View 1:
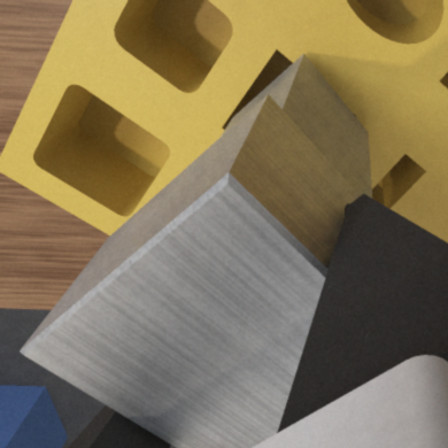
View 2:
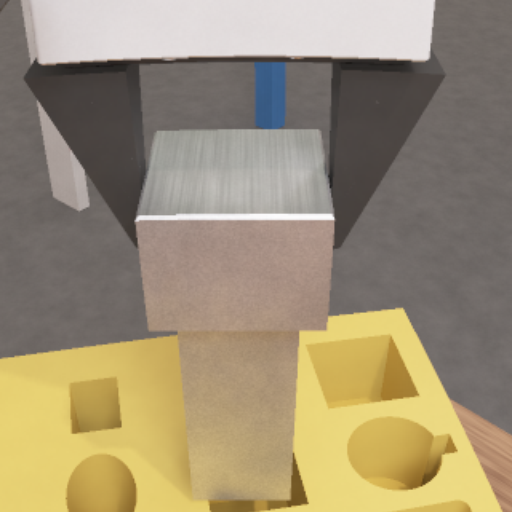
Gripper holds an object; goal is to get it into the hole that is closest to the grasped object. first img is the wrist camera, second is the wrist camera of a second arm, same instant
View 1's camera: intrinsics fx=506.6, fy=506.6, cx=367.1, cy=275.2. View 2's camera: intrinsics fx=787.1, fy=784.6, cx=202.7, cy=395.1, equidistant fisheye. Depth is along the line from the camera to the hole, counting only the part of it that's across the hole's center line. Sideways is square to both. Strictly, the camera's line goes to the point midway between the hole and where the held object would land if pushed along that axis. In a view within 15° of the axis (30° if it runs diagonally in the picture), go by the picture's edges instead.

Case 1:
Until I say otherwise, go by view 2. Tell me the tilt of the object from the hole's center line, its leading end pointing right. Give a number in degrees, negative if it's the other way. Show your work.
Leading end at [242, 464]
50 mm back along its center line: [240, 383]
If it were straight, that would be at [241, 382]
The difference has a component of 0.7 px left
At about 2.58 px/mm, that's 0.7 / 2.58 = 0.3 mm
Its back end leans asin(0.3 / 50) = 0° that way
So: 0
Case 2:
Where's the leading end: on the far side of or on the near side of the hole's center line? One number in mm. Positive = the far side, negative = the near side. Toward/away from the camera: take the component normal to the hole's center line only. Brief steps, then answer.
View 2: leading end at [242, 464], hole at [251, 473]
View 1: leading end at [301, 124], hole at [289, 122]
Let g be the gap along the axis, d the offset away from view 2's camera, and s the offset to the right in view 2
s ≈ -4.0 mm
In view 2 it looks 3.9 mm out along the axis: 0.63 g + 0.78 d + 0.01 s = 3.9
In view 1 it looks 5.2 mm across the axis (right is positive): 0.88 d - 0.47 s = 5.2
Solving: g = 1.6 mm, d = 3.8 mm
So: 3.8
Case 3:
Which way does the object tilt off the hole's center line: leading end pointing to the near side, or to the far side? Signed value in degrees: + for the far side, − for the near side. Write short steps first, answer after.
If it were straight, the object would be seen about 39° from end-on
It's seen about 39° from end-on
Its back end leans 39 - 39 = 0°
So: 0
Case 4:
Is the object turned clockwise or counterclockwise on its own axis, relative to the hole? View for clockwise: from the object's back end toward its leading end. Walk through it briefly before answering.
Across its leading end, its midline runs from [198, 464] to [286, 464]
Matched to the hole, that would run from [198, 470] to [285, 458]
So it's rolled about 11° clockwise
So: clockwise
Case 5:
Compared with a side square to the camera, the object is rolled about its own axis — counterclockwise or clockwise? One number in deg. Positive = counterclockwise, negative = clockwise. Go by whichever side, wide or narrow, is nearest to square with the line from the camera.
-2
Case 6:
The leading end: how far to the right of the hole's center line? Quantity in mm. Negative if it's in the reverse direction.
-4.0
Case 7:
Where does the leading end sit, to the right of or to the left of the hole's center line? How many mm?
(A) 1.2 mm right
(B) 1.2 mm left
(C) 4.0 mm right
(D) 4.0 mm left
D
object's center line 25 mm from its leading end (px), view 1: [295, 145]
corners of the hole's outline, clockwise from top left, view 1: [276, 48], [356, 116], [299, 184], [221, 127]
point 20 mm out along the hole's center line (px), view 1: [283, 138]
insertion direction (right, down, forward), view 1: [-0.02, -0.58, 0.82]
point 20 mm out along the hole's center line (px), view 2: [251, 443]
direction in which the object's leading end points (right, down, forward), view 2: [0.05, 0.70, 0.71]
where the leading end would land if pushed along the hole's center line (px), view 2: [242, 467]
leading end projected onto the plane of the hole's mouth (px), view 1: [301, 122]
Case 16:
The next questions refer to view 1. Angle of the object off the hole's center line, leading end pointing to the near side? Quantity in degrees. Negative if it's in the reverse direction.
0
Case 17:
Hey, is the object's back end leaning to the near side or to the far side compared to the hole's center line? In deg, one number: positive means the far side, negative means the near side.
0
